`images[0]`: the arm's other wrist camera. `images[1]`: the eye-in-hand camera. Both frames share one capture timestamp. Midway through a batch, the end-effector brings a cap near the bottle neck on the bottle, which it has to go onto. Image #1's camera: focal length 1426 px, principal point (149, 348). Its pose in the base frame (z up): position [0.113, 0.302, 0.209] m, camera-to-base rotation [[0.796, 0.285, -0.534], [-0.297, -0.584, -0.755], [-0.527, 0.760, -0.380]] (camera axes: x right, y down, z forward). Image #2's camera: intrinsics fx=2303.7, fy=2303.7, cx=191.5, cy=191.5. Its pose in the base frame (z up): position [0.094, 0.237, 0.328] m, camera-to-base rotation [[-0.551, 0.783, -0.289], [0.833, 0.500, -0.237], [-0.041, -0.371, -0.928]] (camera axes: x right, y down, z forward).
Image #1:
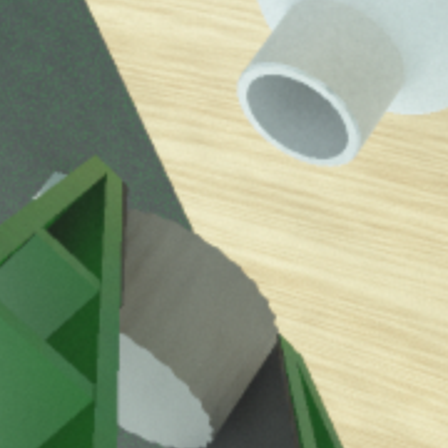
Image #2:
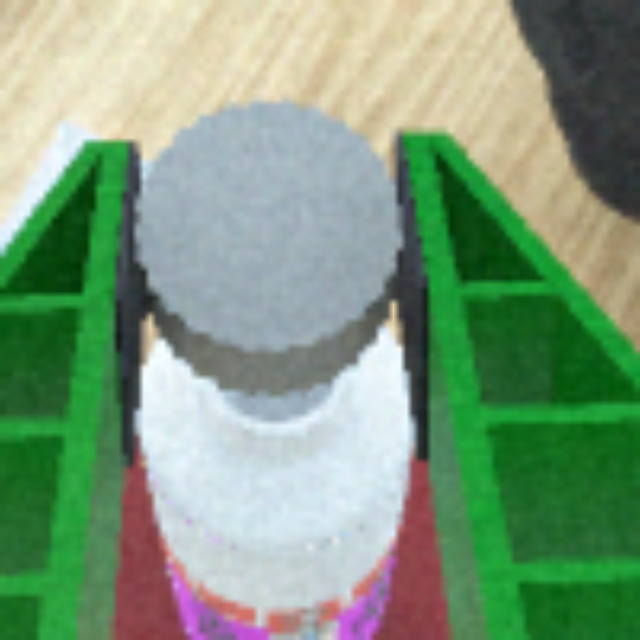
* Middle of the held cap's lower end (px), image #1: (183, 284)
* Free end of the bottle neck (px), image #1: (296, 117)
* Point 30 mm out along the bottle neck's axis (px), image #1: (139, 342)
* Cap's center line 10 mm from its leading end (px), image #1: (127, 364)
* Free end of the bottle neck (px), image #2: (275, 360)
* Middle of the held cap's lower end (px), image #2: (269, 275)
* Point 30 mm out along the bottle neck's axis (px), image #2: (272, 244)
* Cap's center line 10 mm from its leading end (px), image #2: (268, 231)
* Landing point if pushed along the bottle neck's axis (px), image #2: (271, 358)
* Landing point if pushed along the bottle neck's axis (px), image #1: (297, 120)
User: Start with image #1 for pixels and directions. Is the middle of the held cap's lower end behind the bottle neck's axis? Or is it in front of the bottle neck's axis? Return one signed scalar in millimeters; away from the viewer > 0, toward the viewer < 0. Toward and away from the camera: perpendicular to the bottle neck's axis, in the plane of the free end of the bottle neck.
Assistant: 0
